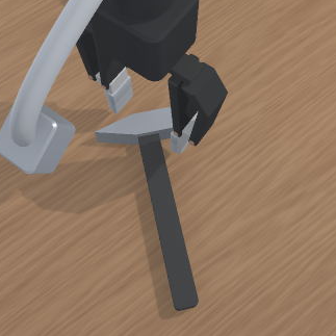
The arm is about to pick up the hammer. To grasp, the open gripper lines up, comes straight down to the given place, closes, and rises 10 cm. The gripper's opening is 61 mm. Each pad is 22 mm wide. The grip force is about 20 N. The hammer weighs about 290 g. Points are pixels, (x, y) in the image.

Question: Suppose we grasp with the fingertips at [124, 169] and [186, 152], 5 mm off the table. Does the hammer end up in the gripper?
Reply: Yes
